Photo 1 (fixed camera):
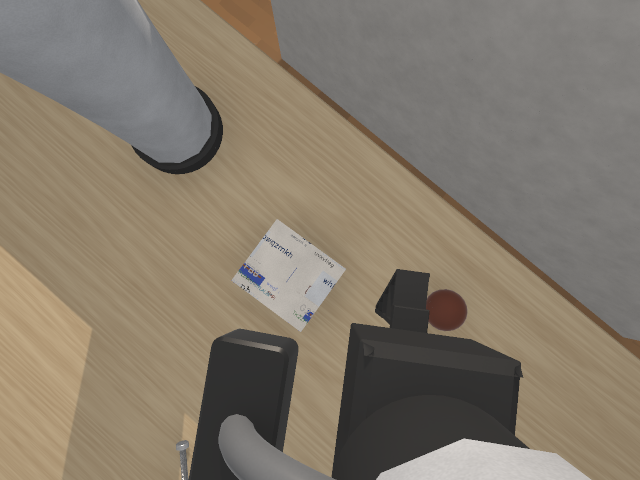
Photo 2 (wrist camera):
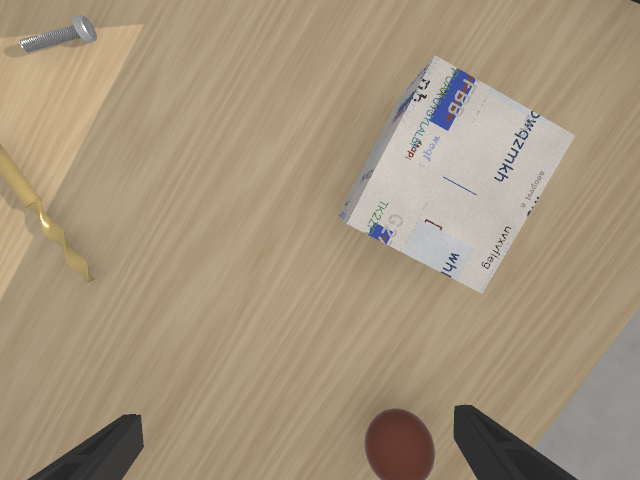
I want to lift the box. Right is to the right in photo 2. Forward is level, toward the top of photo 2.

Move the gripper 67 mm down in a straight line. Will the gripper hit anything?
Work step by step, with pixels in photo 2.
Path of the gripper's tip: (299, 425) to (304, 335)
Height above the table: 97 mm to 30 mm
Nothing is in the way.
Answer: No.
